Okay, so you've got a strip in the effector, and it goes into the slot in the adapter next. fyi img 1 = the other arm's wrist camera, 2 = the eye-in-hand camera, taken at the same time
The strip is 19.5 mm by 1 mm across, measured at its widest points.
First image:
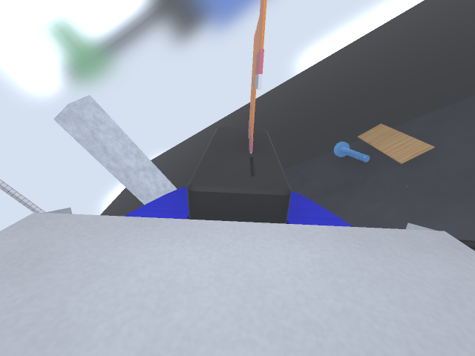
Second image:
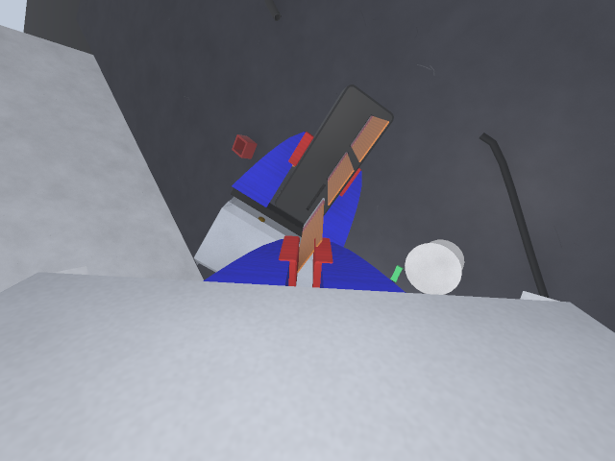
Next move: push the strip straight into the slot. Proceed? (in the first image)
Yes. It's lined up and straight, so slide it straight in.

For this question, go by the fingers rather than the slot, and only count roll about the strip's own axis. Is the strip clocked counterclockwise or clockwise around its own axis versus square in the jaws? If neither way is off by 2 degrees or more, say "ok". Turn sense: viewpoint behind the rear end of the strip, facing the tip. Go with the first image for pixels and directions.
Clockwise
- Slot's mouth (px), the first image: (252, 165)
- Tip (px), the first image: (257, 88)
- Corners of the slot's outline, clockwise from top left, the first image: (249, 155), (253, 156), (255, 176), (251, 176)
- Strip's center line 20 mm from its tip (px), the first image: (262, 12)
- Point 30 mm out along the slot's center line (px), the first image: (258, 76)
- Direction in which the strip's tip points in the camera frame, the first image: [-0.03, 0.91, 0.42]
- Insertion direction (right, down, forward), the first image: [-0.04, 0.90, 0.42]
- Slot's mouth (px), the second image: (315, 197)
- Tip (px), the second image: (314, 212)
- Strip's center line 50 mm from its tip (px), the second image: (307, 256)
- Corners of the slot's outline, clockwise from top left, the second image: (323, 184), (325, 185), (308, 210), (306, 209)
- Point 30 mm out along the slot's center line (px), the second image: (313, 214)
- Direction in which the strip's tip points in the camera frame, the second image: [0.07, -0.40, 0.91]
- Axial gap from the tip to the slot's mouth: 26.6 mm
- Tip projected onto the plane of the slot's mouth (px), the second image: (315, 197)
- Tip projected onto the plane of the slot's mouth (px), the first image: (252, 164)

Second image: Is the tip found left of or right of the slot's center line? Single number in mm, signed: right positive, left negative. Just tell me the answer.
0.1
